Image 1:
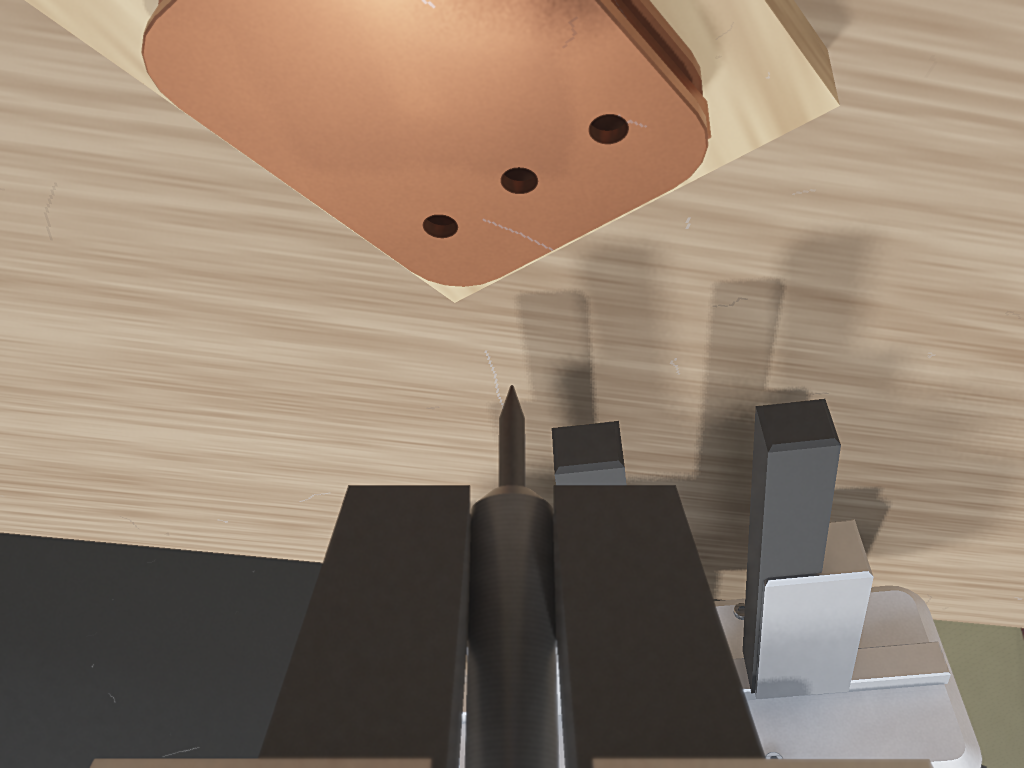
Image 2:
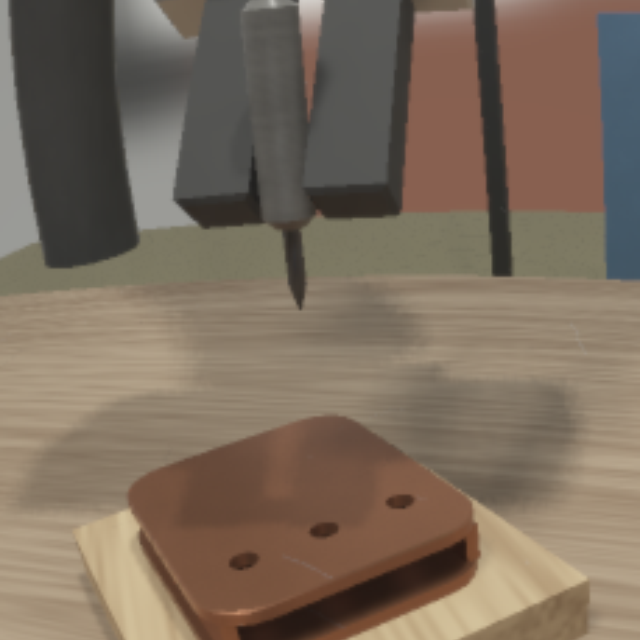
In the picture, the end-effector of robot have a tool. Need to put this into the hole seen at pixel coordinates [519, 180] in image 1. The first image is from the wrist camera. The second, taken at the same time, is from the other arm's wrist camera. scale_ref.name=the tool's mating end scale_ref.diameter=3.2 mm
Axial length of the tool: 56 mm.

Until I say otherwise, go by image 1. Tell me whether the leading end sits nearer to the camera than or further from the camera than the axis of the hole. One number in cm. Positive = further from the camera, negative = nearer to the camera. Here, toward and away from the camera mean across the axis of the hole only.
-0.66
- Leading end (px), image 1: [512, 386]
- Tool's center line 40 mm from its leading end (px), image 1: [512, 708]
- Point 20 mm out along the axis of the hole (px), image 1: [515, 282]
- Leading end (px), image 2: [300, 310]
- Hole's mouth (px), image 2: [324, 530]
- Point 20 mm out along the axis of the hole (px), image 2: [307, 436]
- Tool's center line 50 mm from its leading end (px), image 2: [271, 30]
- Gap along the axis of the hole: 4.20 cm
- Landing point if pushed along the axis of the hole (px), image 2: [333, 512]
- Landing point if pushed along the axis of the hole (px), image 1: [520, 149]
